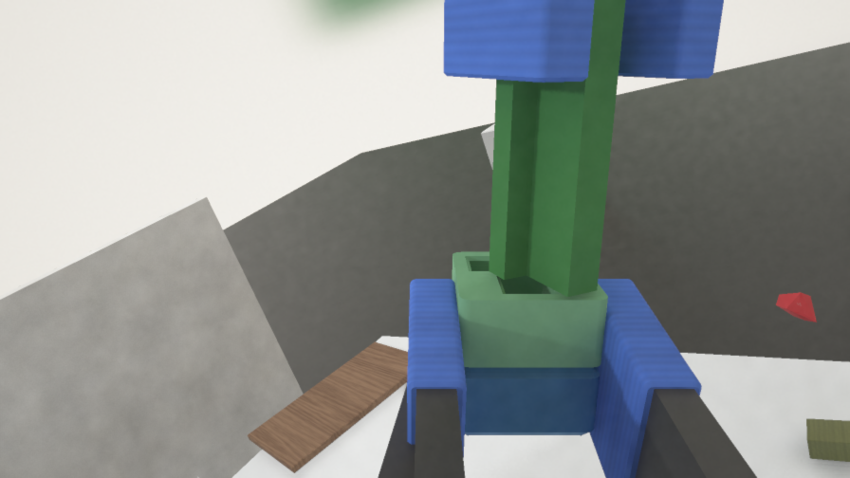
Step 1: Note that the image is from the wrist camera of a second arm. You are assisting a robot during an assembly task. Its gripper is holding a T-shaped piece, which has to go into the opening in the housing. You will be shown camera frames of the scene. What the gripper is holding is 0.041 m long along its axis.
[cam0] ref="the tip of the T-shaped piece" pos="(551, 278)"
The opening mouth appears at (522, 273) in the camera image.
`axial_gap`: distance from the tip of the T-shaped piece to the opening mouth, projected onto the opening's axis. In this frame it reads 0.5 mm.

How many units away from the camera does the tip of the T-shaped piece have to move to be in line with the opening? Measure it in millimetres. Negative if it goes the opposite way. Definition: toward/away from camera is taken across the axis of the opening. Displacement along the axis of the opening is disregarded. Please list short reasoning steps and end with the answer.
Leading end at (551, 278), opening at (522, 273)
Gap along the axis ≈ 0.5 mm
Pushed straight in, it lands at (551, 281)
Its miss has a component of 5.5 px closer to the camera
Scale that way ≈ 2.24 px/mm
Offset = 5.5 / 2.24 = 2.5 mm
So: 2.5
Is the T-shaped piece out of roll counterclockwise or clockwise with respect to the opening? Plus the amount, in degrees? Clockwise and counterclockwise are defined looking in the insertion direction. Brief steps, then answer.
Across its leading end, its midline runs from (514, 285) to (586, 271)
Matched to the opening, that would run from (506, 278) to (596, 278)
So it's rolled about 27° counterclockwise
So: counterclockwise, 27°
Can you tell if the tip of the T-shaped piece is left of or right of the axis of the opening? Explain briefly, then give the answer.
Leading end at (551, 278), opening at (522, 273)
Gap along the axis ≈ 0.5 mm
Pushed straight in, it lands at (551, 281)
Its miss has a component of 29.0 px right
Scale that way ≈ 6.49 px/mm
Offset = 29.0 / 6.49 = 4.5 mm
So: right
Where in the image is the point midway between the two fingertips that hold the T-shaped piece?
(572, 76)
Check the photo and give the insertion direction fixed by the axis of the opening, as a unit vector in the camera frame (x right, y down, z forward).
[0.00, 0.95, 0.31]
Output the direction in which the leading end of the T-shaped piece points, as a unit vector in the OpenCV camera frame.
[0.00, 0.95, 0.31]
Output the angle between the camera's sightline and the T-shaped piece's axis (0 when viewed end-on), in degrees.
69°
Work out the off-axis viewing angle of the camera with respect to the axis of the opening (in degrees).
70°
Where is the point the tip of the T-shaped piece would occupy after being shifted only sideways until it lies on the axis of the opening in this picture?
(523, 270)
